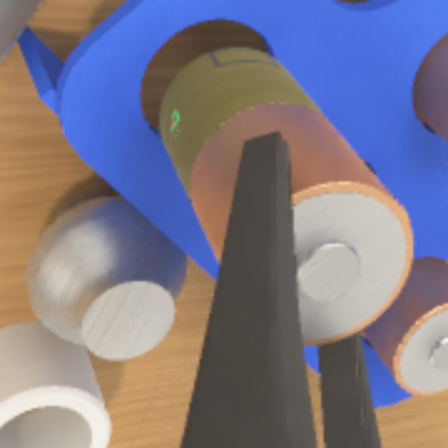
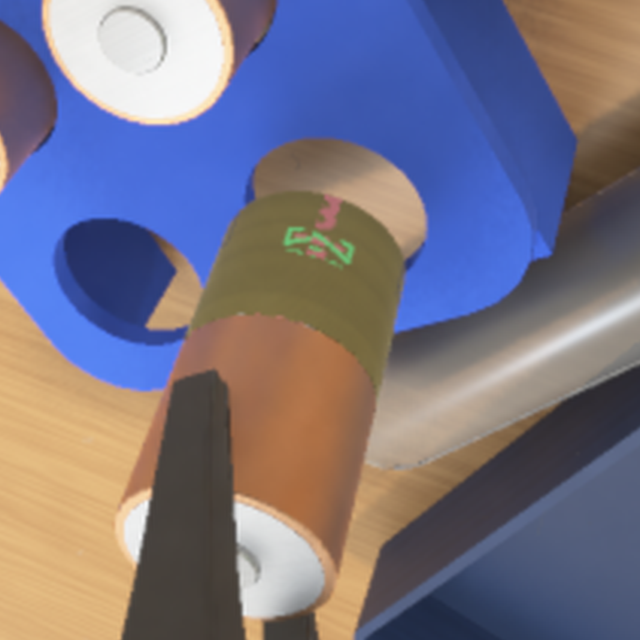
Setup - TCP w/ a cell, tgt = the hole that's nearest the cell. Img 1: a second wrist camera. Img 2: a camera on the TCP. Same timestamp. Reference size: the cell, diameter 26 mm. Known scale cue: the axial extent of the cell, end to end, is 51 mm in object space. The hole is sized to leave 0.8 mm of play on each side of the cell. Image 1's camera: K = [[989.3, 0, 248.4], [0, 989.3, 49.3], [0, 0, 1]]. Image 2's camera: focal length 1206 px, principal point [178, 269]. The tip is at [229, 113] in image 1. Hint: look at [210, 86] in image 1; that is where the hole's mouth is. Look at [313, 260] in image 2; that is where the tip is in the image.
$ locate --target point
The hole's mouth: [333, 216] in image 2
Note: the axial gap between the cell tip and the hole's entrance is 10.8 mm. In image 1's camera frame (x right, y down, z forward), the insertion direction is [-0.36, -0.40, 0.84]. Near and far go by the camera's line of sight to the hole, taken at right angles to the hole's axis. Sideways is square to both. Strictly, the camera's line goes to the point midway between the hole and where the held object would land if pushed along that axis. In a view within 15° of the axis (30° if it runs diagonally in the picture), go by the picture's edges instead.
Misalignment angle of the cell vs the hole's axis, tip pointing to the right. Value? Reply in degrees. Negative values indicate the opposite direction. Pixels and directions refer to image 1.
2.2

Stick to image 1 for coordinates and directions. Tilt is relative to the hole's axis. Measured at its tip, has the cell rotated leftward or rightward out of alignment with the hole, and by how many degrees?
Rightward, 2.2°

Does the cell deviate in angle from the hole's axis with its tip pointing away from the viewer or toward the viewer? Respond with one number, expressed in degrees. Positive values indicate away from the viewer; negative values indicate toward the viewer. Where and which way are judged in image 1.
5.0

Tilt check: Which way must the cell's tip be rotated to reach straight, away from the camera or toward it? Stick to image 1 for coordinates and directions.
The tip must be rotated 5.0° toward the camera.

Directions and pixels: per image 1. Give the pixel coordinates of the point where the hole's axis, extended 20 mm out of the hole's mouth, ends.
[247, 136]

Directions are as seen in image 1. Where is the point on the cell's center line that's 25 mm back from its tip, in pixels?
[271, 179]

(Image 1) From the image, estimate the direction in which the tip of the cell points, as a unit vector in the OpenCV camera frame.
[-0.28, -0.36, 0.89]

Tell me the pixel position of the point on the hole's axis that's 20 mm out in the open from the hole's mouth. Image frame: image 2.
[294, 303]

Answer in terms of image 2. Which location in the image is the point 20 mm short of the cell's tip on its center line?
[281, 364]

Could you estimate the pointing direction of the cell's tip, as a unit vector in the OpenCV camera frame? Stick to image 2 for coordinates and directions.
[0.28, -0.68, 0.68]

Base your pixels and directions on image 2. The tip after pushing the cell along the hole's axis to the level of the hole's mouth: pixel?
[333, 215]

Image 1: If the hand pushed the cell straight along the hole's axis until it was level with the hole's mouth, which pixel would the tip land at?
[210, 87]
